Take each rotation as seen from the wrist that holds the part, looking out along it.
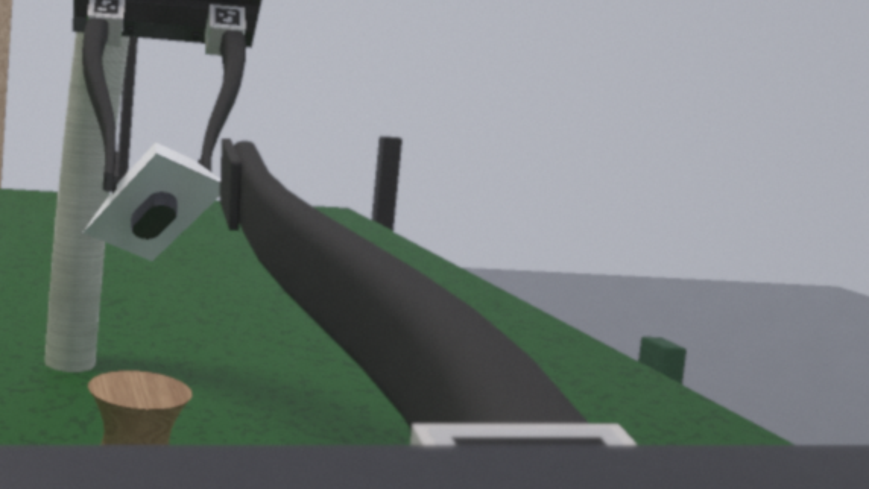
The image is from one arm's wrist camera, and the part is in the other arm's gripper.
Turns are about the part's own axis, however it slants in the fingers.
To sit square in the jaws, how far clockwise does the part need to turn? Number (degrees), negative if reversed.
27.4
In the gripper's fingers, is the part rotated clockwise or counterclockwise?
counterclockwise
